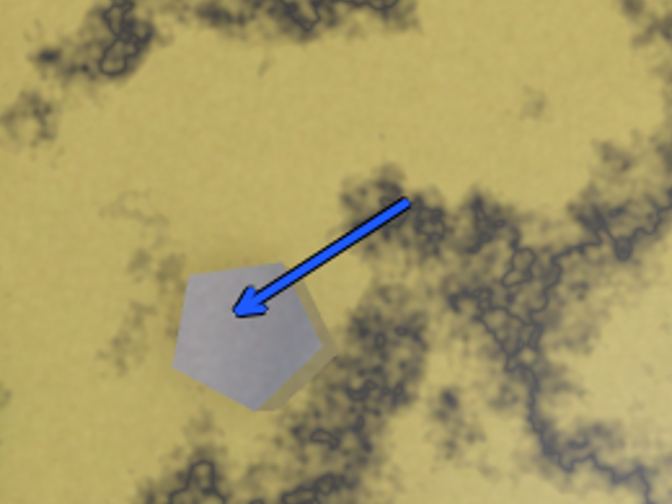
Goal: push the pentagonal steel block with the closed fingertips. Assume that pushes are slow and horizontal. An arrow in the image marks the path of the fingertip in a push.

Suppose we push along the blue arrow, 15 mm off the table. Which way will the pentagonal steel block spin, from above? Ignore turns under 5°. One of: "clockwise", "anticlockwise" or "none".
anticlockwise
